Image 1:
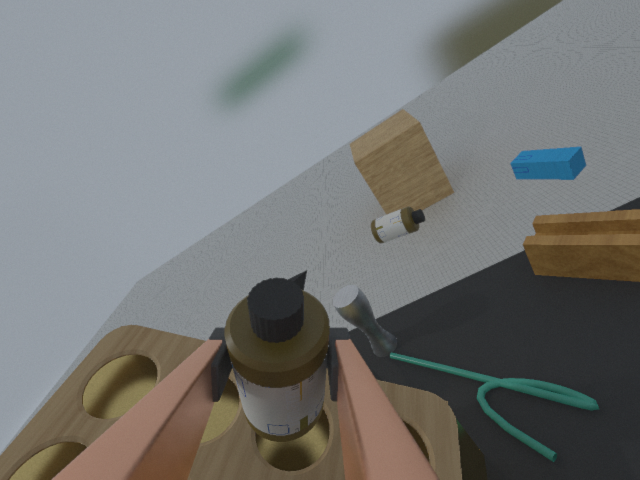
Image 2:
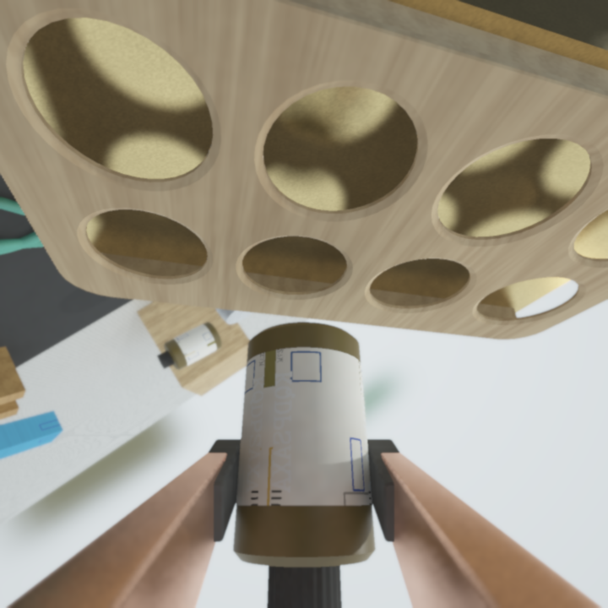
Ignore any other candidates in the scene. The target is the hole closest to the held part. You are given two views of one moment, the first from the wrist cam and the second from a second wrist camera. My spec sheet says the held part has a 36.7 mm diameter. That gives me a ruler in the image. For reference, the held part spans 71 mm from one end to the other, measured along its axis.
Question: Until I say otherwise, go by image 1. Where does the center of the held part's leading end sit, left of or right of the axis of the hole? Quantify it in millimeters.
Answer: left, 3.2 mm
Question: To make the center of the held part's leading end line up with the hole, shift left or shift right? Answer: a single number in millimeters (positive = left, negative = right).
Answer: -3.2
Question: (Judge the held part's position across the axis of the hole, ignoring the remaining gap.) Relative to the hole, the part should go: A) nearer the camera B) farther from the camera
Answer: A
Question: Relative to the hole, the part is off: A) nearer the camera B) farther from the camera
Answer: B
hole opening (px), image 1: (292, 427)
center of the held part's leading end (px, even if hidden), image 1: (284, 400)
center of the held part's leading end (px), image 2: (303, 342)
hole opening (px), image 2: (294, 272)
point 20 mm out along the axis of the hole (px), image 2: (293, 321)
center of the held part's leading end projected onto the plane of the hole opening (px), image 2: (303, 273)
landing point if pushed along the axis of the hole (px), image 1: (286, 425)
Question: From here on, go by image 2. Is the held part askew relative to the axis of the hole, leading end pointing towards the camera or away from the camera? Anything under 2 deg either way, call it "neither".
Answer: neither
